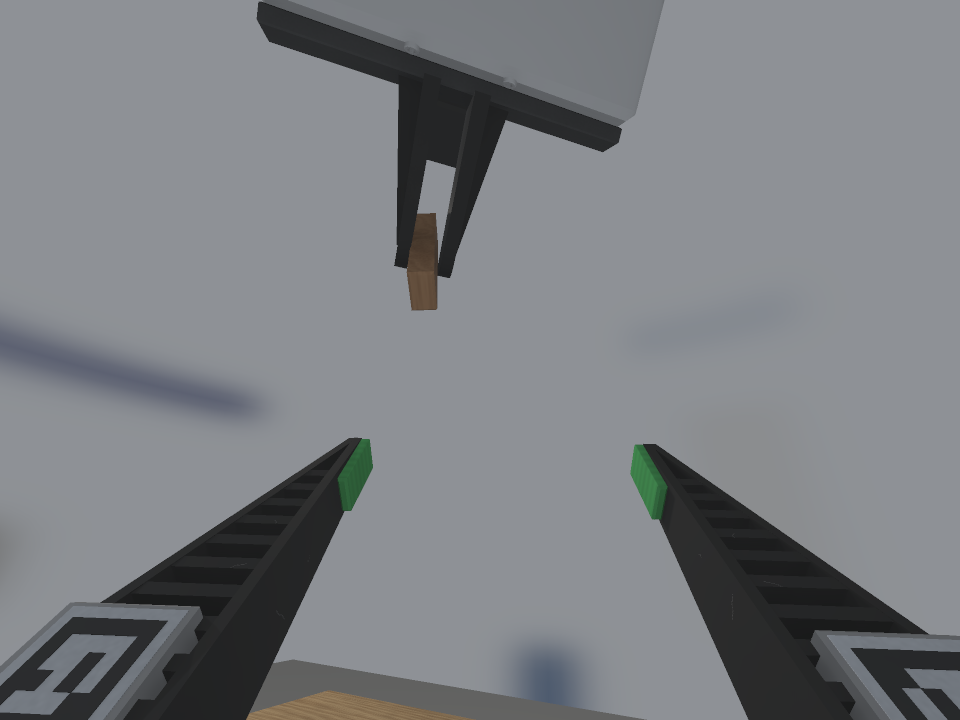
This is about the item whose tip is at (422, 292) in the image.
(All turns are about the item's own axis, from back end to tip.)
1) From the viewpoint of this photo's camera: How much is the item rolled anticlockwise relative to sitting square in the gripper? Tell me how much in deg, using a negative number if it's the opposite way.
16
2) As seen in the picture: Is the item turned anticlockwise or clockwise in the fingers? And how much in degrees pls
16 degrees anticlockwise
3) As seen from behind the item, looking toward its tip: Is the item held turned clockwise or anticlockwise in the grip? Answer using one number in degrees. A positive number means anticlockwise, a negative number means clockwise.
-16
